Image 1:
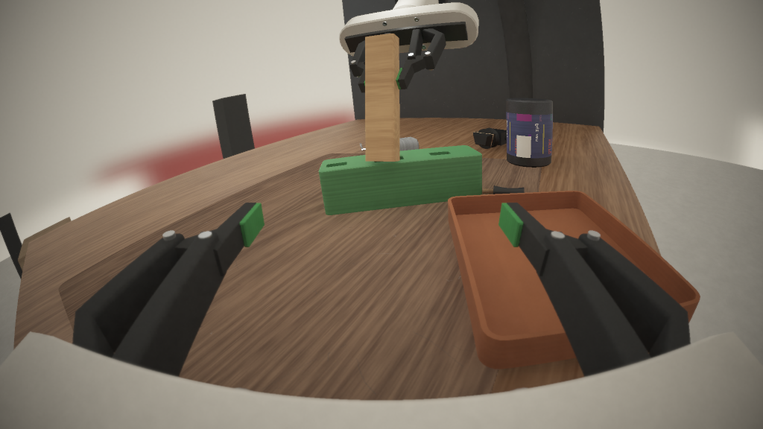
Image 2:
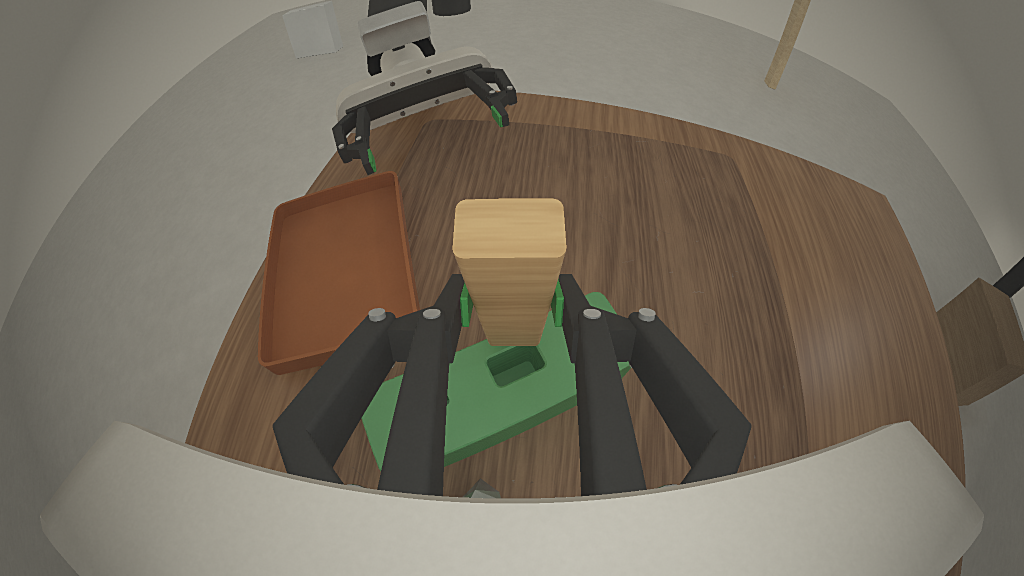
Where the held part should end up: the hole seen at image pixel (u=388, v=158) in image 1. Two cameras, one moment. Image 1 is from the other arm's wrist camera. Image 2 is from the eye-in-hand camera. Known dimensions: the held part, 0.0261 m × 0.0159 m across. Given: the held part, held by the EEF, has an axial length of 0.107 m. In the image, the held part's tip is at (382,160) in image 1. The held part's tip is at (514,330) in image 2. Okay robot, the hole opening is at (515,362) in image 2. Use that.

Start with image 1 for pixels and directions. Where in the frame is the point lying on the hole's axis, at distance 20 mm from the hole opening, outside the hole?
(386,136)
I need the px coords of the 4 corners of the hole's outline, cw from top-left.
(373,158), (402,155), (404,158), (374,162)
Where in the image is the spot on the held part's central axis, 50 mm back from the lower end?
(382,101)
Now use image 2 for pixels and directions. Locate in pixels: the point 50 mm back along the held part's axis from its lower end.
(512,300)
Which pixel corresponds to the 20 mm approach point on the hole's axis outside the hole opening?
(516,347)
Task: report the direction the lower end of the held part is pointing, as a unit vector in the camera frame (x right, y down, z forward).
[0.02, 0.34, 0.94]
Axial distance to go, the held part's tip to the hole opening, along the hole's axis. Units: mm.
2.0 mm
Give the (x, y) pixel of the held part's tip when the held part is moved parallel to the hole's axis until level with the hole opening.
(514,332)
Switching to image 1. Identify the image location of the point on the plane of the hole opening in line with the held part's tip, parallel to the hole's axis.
(382,163)
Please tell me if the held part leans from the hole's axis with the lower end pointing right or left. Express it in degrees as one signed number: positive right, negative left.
-5
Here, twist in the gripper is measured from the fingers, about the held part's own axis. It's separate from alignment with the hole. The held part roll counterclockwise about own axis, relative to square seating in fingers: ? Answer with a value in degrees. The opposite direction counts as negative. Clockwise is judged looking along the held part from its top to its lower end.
0
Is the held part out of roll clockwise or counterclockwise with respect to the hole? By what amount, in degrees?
Clockwise, 26 deg
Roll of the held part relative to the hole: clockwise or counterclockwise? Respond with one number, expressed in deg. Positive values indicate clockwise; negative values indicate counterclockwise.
26
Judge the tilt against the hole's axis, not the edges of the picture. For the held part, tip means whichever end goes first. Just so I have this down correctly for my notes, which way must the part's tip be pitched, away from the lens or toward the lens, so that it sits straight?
Away
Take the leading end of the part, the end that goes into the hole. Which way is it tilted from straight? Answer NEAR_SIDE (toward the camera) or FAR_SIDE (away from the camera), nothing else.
NEAR_SIDE
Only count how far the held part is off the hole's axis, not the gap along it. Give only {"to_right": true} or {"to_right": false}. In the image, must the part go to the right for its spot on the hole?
{"to_right": true}
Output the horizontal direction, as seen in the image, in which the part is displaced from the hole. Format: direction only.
left
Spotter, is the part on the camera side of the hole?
Yes
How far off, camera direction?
15.5 mm too close to the camera.
